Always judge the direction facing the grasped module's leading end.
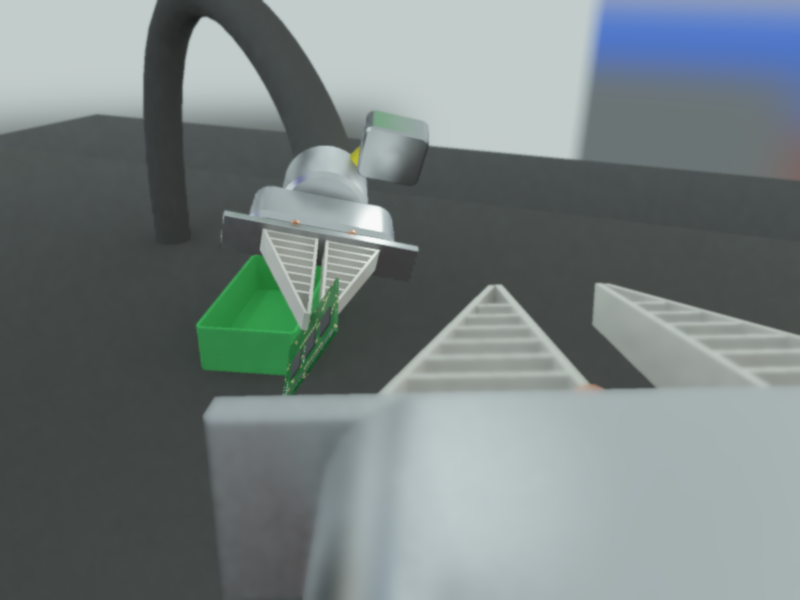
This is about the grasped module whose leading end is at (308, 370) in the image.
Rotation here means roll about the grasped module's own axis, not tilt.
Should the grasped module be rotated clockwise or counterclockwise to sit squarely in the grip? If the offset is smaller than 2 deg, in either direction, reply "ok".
counterclockwise
